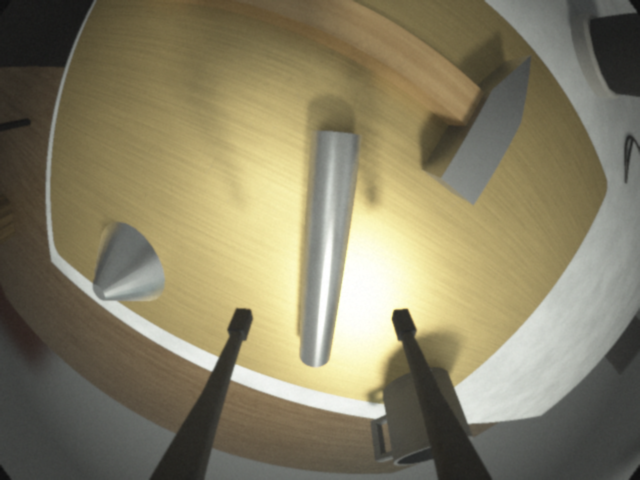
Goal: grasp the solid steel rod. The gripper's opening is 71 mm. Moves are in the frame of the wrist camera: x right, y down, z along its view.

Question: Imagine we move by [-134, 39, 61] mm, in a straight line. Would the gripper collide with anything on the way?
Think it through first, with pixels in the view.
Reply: Path of the gripper's tip: [322, 316] to [170, 326]
Height above the table: 54 mm to 16 mm
Nothing is in the way.
Answer: No

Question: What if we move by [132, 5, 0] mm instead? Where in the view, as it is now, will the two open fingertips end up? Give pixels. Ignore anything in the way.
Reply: [483, 312] and [550, 298]
